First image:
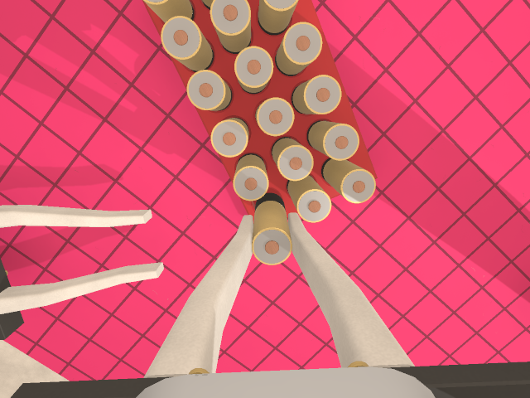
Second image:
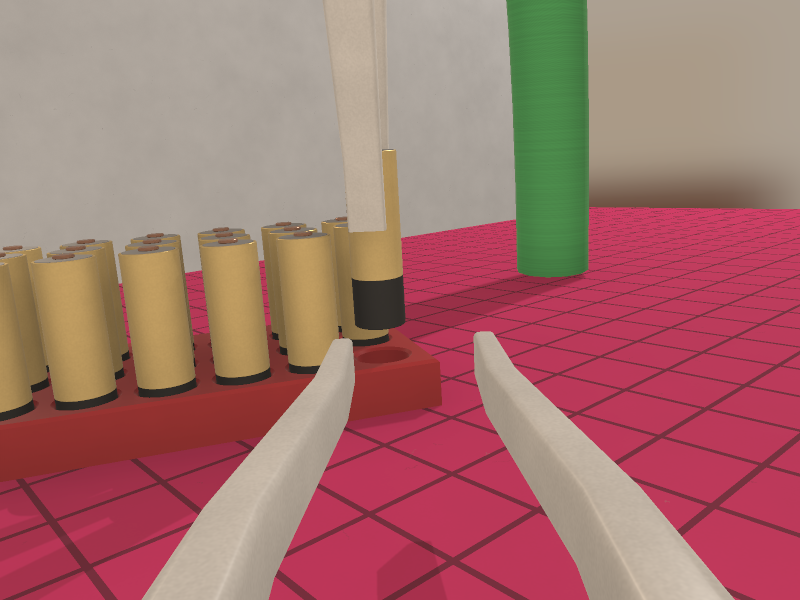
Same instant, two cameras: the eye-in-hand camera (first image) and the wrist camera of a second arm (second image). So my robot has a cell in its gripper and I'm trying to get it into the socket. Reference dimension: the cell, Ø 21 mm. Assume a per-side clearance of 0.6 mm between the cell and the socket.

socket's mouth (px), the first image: [266, 202]
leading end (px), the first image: [269, 206]
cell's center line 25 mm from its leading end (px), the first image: [270, 218]
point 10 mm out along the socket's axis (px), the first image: [267, 206]
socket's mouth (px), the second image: [382, 354]
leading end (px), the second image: [380, 323]
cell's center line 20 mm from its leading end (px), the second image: [377, 276]
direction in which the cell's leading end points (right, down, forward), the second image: [0.06, 0.97, 0.24]
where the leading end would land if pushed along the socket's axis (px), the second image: [382, 353]
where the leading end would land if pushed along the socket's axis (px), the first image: [268, 201]

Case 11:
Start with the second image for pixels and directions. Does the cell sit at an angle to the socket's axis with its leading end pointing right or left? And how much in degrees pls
0.4 degrees left

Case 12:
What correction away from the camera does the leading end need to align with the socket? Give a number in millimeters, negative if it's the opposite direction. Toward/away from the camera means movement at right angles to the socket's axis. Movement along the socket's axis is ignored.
-2

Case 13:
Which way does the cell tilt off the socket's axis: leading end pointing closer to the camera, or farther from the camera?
farther

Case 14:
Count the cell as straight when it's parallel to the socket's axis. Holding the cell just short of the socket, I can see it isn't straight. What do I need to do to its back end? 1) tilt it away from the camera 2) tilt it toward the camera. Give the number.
1

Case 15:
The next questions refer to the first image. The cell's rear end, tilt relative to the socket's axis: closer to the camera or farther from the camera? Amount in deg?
0.4 degrees farther

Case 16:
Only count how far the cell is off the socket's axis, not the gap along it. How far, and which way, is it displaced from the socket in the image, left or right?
2 mm right
